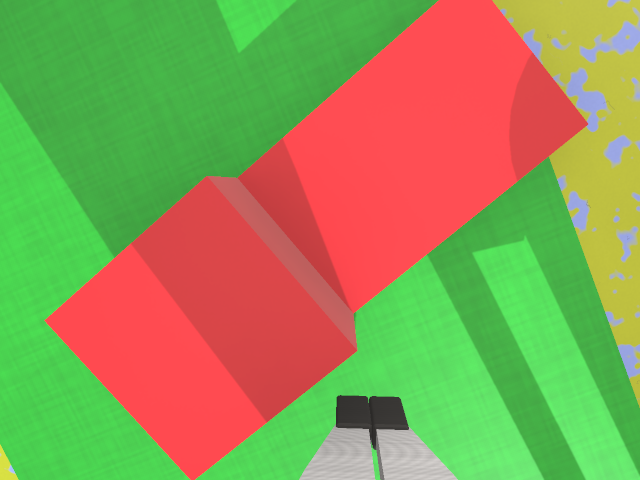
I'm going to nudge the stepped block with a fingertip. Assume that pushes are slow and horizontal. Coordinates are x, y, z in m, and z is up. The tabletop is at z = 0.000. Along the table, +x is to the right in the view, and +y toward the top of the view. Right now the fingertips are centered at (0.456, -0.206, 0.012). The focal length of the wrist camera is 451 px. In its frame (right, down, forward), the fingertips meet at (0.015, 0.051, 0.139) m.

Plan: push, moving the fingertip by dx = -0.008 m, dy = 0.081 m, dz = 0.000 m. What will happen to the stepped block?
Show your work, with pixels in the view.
The push goes from (368, 407) to (343, 137).
In the view, it goes mostly up.
The center of mass is at (286, 255).
The push's line passes right of the center of mass.
Pushing up, right of the center of mass, turns it counterclockwise.
Answer: It slides, and turns counterclockwise by about 25° (seen from above).

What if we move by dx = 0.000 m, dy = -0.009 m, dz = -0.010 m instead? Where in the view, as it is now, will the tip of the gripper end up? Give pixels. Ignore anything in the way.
(366, 418)

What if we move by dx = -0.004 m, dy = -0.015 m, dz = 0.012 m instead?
(357, 476)

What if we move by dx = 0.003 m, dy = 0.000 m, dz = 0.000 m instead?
(378, 407)
